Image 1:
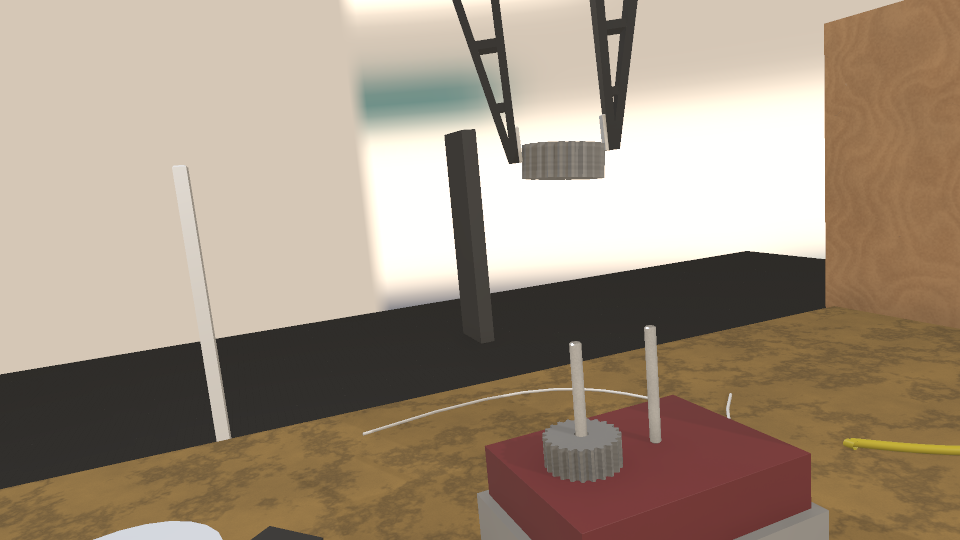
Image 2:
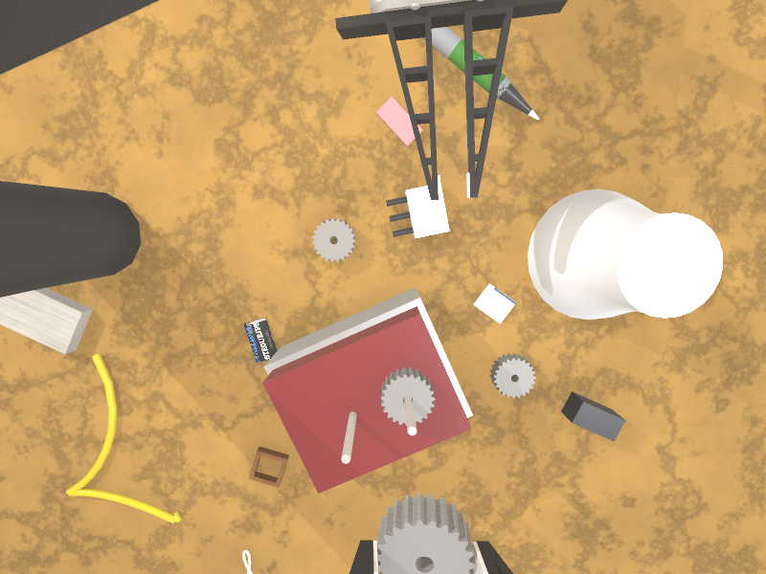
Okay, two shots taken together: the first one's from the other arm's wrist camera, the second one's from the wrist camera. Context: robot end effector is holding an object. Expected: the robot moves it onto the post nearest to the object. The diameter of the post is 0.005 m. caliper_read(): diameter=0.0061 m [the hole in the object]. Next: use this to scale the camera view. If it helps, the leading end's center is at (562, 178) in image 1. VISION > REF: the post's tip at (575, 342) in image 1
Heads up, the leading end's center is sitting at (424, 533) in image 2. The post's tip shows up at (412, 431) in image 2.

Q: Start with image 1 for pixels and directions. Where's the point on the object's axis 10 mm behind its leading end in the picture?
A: (563, 153)

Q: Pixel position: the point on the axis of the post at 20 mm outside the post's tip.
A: (571, 295)

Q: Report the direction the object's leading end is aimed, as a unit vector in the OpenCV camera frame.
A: [0.01, 0.99, 0.11]

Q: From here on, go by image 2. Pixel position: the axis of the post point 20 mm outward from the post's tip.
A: (415, 452)

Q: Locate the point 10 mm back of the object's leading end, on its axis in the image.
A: (424, 556)

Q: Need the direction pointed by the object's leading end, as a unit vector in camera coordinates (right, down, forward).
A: [0.09, -0.17, 0.98]

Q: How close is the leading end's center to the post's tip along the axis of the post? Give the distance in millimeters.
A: 67.7 mm

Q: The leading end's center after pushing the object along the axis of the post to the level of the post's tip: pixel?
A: (411, 440)

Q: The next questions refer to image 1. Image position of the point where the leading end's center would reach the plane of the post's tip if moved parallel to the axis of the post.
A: (574, 339)

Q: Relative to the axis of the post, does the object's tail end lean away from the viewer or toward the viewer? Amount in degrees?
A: 3° away

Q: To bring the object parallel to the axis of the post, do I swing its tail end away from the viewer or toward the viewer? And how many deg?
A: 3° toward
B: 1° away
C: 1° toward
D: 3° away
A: A

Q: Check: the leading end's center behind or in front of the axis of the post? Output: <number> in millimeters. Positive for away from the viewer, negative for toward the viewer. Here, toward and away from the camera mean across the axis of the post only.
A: 4.8

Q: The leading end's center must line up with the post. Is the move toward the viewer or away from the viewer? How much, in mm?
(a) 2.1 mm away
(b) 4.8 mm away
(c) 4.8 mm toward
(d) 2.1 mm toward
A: c

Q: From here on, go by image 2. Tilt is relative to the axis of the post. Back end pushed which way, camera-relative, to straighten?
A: Toward the camera.
